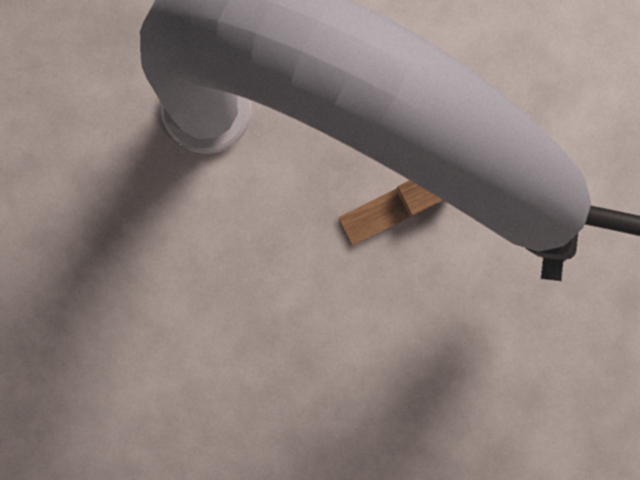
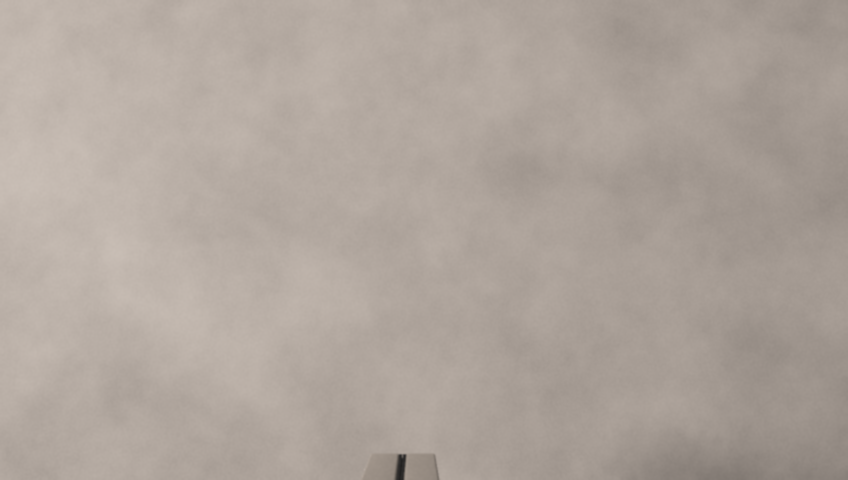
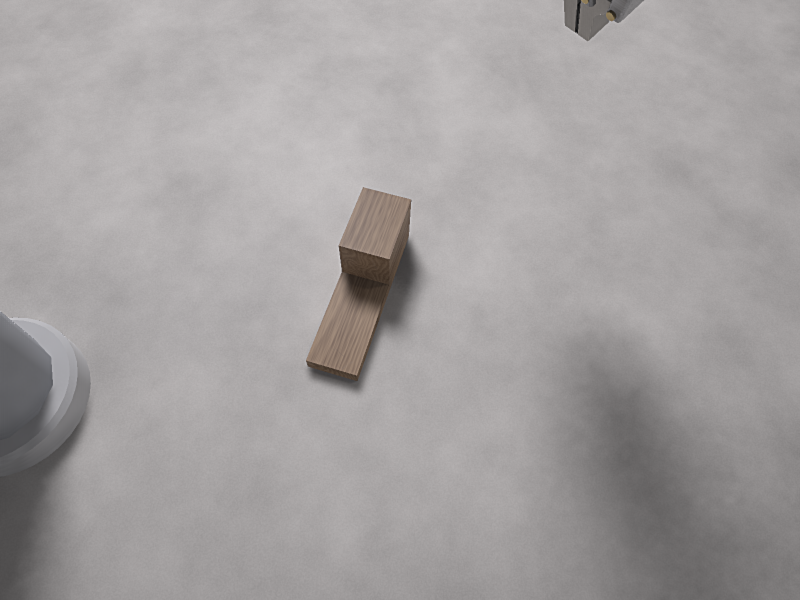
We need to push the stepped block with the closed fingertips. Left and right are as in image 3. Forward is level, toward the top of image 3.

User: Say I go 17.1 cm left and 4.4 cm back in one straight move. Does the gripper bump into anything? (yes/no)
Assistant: no
